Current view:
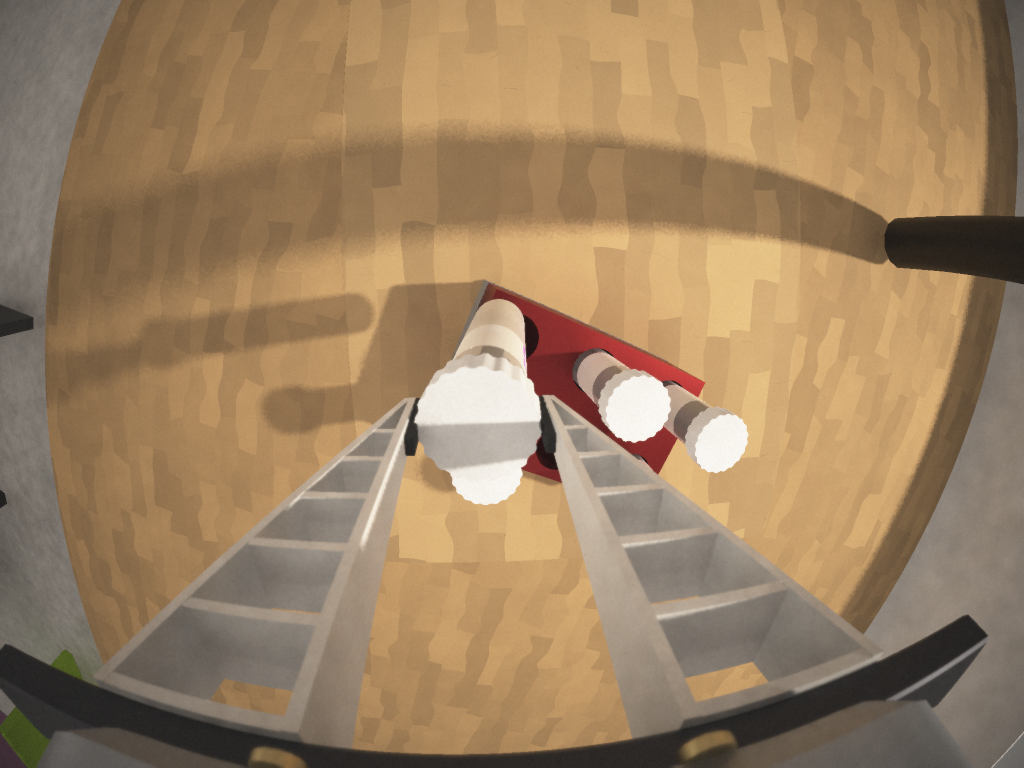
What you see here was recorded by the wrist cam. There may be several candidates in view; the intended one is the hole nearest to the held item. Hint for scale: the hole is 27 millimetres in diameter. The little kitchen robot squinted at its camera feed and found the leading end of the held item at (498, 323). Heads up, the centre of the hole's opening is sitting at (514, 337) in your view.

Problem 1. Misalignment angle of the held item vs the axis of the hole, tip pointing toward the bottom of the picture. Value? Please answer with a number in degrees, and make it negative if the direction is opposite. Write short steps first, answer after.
Tip at (498, 323)
50 mm back along its center line: (493, 350)
If it were straight, that would be at (510, 342)
The difference has a component of 7.5 px toward the bottom of the picture
At about 2.57 px/mm, that's 7.5 / 2.57 = 2.9 mm
Its rear end leans asin(2.9 / 50) = 3° that way, so its tip points toward the top of the picture
Answer: -3
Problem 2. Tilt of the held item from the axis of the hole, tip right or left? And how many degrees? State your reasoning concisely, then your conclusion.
Tip at (498, 323)
50 mm back along its center line: (493, 350)
If it were straight, that would be at (510, 342)
The difference has a component of 17.4 px left
At about 2.62 px/mm, that's 17.4 / 2.62 = 6.6 mm
Its rear end leans asin(6.6 / 50) = 8° that way, so its tip points right
Answer: 8° right
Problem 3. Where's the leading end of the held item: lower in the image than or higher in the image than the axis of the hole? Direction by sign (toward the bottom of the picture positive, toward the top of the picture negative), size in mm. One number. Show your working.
Tip at (498, 323), hole at (514, 337)
Gap along the axis ≈ 21.9 mm
Pushed straight in, it lands at (495, 317)
Its miss has a component of 20.5 px toward the top of the picture
Scale that way ≈ 1.85 px/mm
Offset = 20.5 / 1.85 = 11.1 mm
Answer: -11.1
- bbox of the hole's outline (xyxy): [489, 313, 538, 362]
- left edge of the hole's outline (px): (489, 338)
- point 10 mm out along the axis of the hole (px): (516, 341)
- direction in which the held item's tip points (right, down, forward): [0.02, -0.33, 0.94]
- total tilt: 8°
